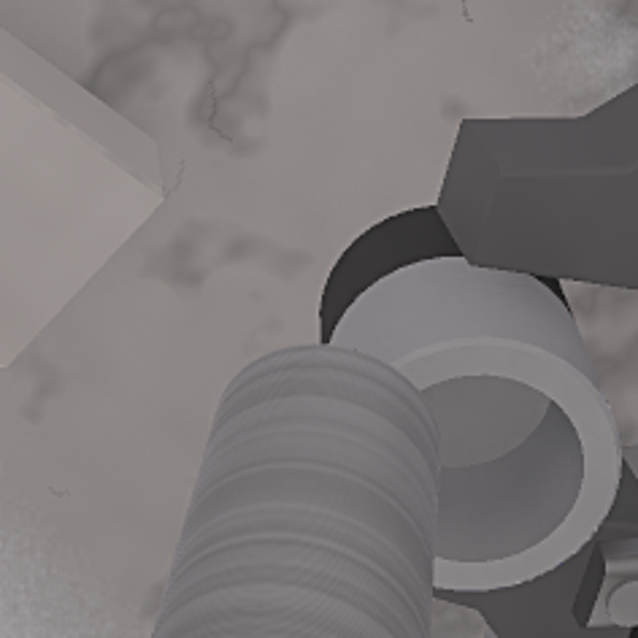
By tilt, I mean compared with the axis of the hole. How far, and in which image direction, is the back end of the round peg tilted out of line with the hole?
9° to the left
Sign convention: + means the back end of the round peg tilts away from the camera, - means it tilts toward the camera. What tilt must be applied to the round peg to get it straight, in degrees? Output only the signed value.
-3
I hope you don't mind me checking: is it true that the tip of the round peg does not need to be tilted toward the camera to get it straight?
Yes
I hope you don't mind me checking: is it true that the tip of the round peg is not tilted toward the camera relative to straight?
No
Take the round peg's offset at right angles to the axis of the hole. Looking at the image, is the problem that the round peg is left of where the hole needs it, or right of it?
It's left of it.
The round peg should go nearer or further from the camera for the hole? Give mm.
Further, 8.5 mm.
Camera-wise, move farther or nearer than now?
Farther
